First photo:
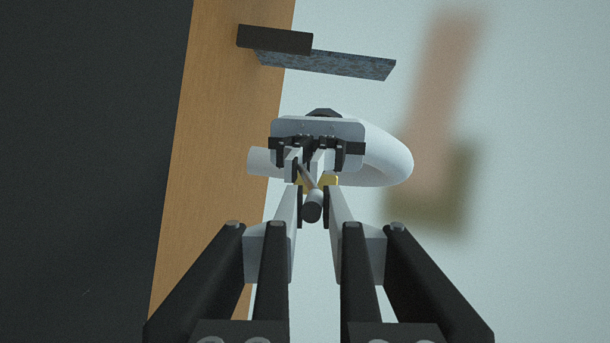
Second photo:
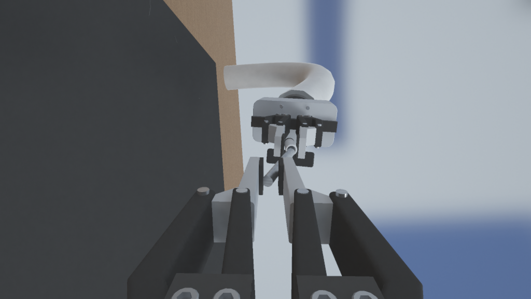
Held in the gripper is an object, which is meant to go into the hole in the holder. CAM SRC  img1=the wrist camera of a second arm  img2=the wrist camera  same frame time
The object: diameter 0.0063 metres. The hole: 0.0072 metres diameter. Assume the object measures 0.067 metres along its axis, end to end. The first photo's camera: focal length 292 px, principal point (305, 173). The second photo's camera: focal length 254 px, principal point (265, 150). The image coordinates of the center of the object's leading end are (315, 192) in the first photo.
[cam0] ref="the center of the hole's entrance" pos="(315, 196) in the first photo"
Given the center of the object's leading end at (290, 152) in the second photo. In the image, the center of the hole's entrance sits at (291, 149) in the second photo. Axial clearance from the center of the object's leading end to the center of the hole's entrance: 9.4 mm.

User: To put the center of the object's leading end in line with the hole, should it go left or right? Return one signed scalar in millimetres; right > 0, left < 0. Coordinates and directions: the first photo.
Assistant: 1

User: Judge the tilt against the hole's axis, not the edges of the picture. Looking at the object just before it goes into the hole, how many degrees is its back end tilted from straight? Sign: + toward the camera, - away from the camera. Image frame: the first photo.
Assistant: -5°

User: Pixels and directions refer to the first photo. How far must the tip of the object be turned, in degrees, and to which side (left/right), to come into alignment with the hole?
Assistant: 15 degrees, left

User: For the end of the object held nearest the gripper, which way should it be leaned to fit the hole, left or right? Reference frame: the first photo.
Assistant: right

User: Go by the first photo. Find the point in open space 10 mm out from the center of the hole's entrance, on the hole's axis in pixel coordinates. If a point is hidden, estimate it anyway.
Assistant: (317, 190)

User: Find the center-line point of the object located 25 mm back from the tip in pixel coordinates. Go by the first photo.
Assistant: (308, 180)

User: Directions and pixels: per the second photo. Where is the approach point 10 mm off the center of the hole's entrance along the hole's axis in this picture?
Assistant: (292, 153)

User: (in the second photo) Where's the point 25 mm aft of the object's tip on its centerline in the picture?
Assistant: (283, 160)

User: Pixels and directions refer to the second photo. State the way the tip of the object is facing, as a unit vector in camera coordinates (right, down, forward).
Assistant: [0.29, -0.24, 0.93]

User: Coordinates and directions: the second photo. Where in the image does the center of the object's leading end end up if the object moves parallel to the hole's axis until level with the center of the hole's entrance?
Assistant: (289, 148)

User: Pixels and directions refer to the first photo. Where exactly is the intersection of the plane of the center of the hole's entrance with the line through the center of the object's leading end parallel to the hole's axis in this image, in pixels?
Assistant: (313, 198)
